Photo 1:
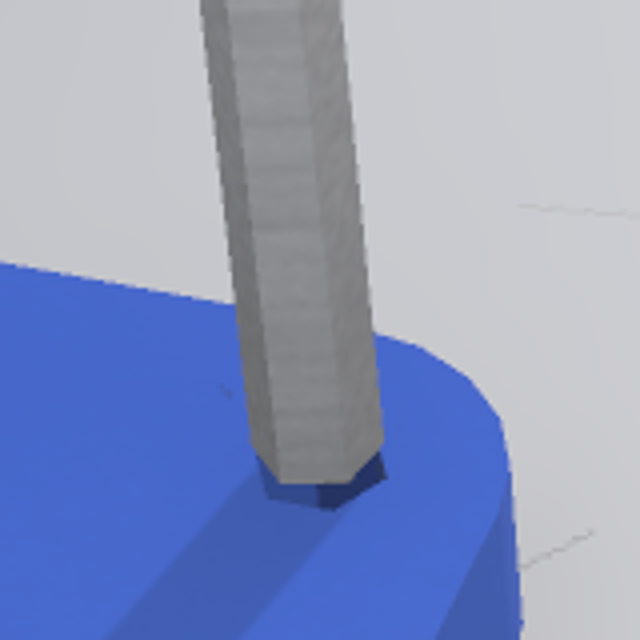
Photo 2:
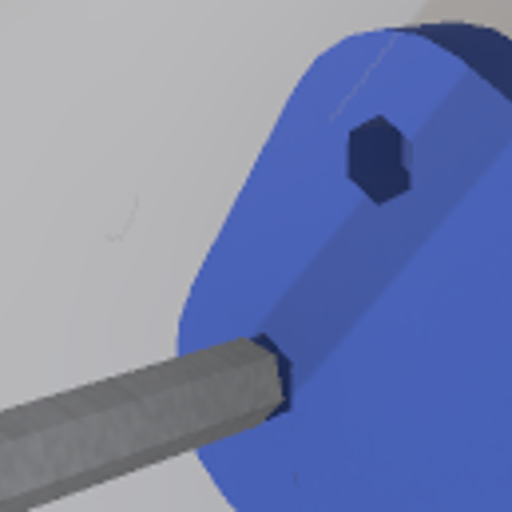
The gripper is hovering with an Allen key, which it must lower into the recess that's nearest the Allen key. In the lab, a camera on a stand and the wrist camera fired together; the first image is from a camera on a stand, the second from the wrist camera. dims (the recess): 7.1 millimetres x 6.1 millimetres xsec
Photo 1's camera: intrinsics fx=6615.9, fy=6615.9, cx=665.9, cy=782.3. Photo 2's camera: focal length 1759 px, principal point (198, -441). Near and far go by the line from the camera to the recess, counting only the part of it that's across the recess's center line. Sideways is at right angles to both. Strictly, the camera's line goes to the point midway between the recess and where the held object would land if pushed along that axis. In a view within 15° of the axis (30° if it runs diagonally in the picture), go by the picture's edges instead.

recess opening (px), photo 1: (321, 465)
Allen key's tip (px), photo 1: (318, 450)
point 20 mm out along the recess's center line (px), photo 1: (287, 153)
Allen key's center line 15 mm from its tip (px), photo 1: (293, 218)
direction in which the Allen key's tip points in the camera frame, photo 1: [0.04, 0.71, 0.70]
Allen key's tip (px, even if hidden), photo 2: (254, 379)
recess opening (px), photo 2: (262, 377)
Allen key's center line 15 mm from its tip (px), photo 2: (131, 421)
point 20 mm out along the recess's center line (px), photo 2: (94, 434)
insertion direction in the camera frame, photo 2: [0.64, 0.14, 0.75]
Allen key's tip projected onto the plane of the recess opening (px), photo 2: (262, 376)
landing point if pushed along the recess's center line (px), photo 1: (320, 466)

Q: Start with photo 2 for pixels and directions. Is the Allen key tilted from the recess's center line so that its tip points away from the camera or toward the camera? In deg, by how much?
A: 0 degrees

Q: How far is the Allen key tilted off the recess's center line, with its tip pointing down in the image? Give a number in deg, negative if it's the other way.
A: 0

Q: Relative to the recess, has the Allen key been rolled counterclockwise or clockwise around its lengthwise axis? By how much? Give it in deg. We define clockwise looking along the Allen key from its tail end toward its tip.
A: 17 degrees counterclockwise

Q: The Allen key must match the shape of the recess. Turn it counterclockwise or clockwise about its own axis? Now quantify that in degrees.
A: 17 degrees clockwise

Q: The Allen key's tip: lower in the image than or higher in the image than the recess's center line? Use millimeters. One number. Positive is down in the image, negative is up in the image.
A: 0.0

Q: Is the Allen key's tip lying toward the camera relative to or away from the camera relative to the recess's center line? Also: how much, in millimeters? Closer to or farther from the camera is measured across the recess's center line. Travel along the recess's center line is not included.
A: 0.1 mm toward
